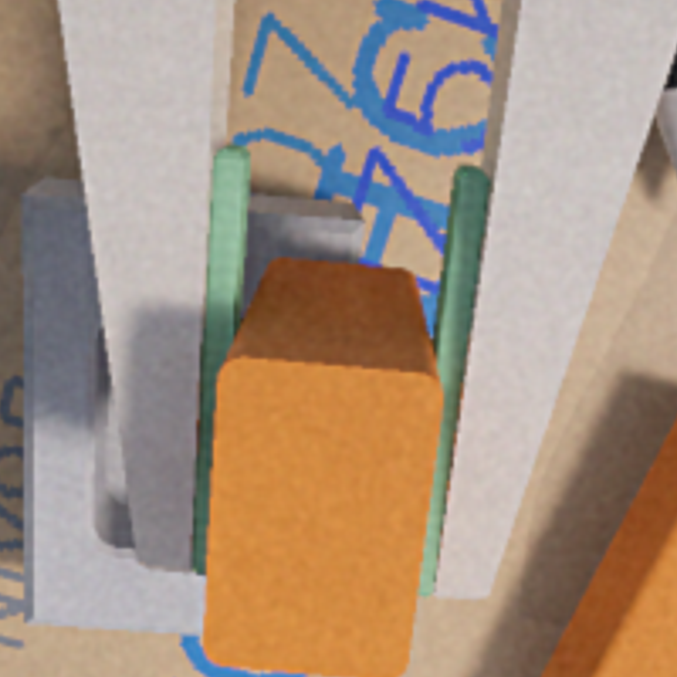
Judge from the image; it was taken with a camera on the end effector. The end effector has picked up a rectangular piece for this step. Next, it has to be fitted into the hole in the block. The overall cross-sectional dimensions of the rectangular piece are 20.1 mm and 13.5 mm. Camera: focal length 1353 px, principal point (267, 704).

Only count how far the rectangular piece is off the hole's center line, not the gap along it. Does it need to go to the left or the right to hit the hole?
left
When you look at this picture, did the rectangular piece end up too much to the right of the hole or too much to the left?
right
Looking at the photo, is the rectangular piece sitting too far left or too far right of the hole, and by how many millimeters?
Too far right, 14 mm
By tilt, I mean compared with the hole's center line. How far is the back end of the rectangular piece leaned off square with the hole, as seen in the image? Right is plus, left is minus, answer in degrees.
-4.3°
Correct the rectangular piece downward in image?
Yes
